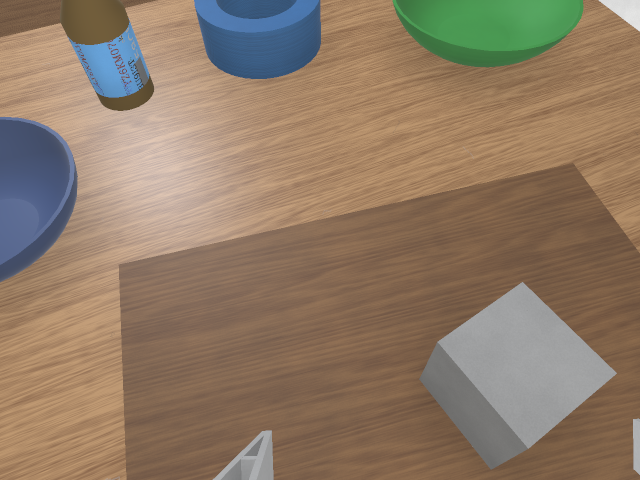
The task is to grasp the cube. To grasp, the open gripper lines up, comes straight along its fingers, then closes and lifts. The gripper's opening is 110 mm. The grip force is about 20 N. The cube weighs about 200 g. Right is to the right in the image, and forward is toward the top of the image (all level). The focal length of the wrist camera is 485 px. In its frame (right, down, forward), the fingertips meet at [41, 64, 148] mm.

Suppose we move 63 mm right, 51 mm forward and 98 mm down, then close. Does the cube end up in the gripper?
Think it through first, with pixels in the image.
Open fingertips: [415, 383] and [623, 376]
Their height above the table: 37 mm
Way in: clear.
The fingers overlap it by 34 mm from their tips.
Width at the pads: 78 mm
Once gripped, the pads press on it about 10° from head-on.
Weight: about 200 g
Center of mass: [506, 376]
The pads can hold that.
Answer: Yes.
